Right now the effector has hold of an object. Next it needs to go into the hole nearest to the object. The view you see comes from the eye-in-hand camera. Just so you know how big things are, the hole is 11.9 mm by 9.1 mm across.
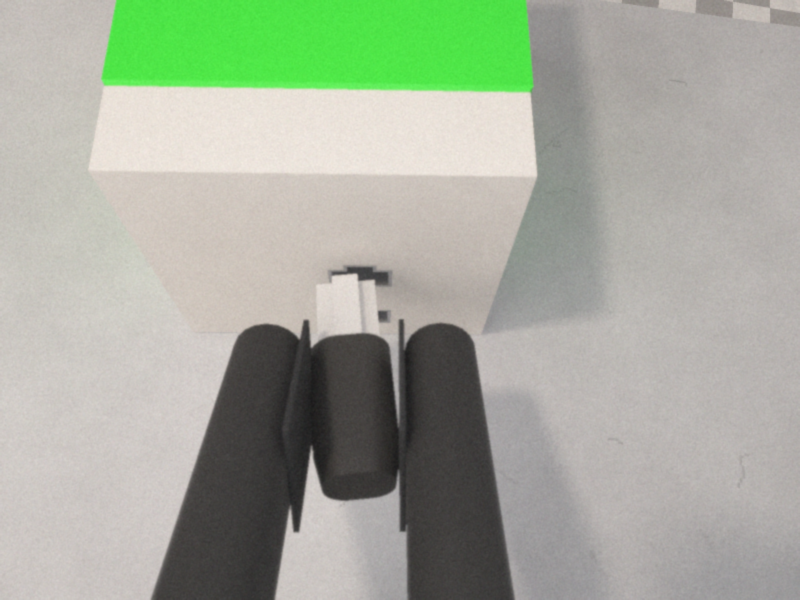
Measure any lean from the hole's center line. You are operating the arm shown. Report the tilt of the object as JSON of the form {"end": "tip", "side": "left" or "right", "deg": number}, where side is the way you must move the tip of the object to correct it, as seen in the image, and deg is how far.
{"end": "tip", "side": "right", "deg": 4.3}

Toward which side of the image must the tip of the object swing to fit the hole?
Right

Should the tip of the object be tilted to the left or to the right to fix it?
The tip should be tilted to the right.

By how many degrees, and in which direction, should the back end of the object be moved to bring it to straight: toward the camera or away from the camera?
18.1°, away from the camera

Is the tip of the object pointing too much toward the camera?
No

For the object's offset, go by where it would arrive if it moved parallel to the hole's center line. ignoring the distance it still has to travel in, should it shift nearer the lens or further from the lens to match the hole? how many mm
further from the lens, 4.0 mm

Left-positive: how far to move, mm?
-2.8 mm

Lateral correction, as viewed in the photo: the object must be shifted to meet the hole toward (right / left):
Right

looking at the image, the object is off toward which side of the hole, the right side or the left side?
the left side
